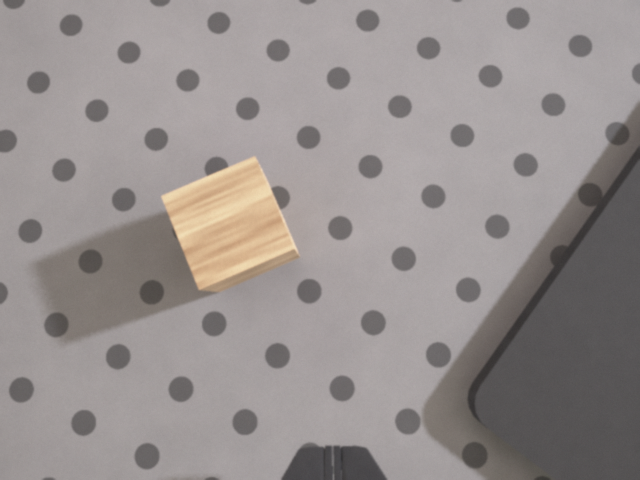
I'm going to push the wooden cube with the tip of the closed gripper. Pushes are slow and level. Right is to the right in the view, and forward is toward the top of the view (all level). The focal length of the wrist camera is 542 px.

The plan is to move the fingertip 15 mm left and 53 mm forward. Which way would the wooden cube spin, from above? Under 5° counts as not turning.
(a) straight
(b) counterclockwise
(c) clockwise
b

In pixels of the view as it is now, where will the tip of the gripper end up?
(276, 246)
